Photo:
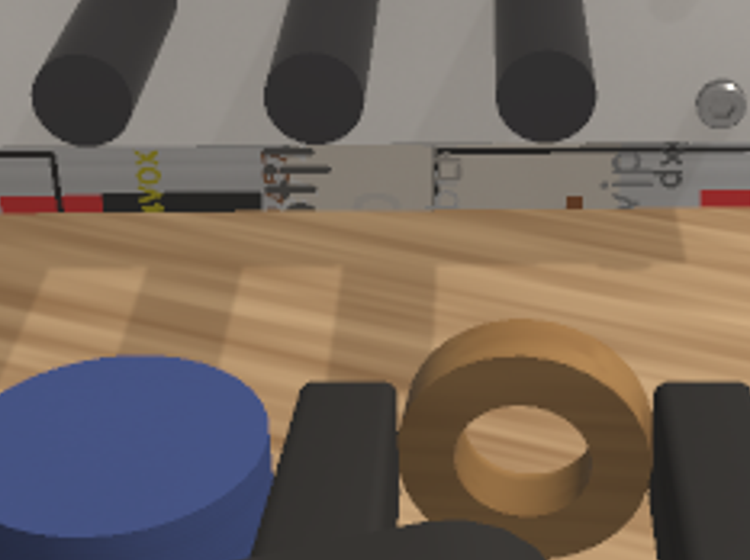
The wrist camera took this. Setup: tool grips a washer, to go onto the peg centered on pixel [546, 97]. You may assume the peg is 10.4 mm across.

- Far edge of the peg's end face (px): (548, 142)
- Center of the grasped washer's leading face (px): (528, 420)
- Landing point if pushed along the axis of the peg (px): (518, 195)

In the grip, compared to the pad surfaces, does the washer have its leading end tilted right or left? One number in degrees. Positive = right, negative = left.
6
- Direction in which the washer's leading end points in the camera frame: [0.10, -0.52, 0.85]

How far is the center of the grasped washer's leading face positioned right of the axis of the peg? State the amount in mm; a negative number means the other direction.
-3.5

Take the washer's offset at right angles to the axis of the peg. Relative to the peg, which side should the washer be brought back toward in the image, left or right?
Right
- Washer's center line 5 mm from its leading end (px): (523, 456)

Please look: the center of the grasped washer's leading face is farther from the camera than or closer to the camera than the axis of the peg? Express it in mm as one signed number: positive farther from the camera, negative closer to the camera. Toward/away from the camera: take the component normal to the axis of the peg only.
11.1

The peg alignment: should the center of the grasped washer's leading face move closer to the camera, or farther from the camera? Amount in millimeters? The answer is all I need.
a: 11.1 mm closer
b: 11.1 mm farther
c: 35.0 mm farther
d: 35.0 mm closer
a
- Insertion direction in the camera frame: [0.00, -0.49, 0.87]

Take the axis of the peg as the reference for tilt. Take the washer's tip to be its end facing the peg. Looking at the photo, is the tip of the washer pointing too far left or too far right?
It's pointing too far right.
